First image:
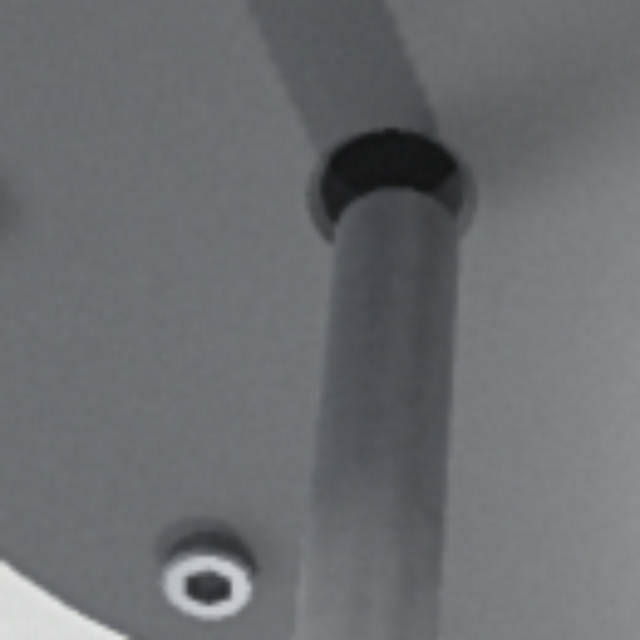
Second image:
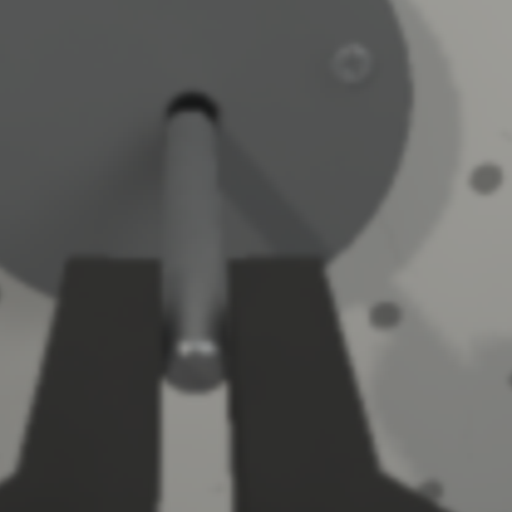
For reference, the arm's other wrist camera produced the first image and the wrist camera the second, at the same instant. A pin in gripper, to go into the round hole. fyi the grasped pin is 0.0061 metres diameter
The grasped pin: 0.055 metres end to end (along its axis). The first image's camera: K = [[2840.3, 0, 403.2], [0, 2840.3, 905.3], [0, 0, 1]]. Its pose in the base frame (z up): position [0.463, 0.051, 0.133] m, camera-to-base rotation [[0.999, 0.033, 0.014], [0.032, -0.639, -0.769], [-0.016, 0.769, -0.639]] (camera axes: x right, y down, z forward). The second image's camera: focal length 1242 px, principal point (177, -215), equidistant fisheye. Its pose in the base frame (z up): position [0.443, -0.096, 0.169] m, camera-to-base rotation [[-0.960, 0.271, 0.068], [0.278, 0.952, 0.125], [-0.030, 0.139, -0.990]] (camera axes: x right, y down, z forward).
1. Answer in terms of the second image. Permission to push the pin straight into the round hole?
Yes. It's lined up and straight, so guide it straight in.
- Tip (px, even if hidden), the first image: (398, 233)
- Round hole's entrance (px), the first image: (392, 198)
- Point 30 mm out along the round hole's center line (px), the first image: (378, 632)
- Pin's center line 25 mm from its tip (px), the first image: (370, 593)
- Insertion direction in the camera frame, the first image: [0.02, -0.77, 0.64]
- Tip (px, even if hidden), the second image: (189, 130)
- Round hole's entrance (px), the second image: (192, 119)
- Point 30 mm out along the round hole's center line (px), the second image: (187, 226)
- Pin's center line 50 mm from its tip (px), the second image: (195, 341)
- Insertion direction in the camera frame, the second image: [0.03, -0.14, 0.99]
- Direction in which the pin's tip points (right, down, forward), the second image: [0.00, -0.14, 0.99]
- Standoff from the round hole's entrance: 3 mm
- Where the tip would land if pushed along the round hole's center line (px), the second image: (190, 121)
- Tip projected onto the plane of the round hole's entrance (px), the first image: (399, 195)
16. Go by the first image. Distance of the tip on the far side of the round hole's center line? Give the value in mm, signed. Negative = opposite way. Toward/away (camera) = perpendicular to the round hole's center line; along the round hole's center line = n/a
0
